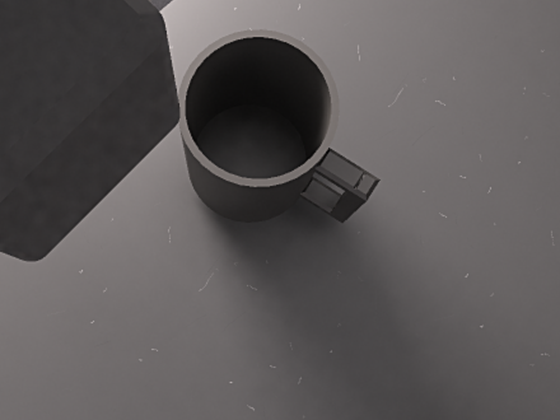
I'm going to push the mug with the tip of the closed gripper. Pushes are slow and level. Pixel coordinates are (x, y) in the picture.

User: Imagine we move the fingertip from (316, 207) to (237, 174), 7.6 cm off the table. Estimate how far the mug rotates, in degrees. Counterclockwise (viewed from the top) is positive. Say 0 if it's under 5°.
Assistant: -32
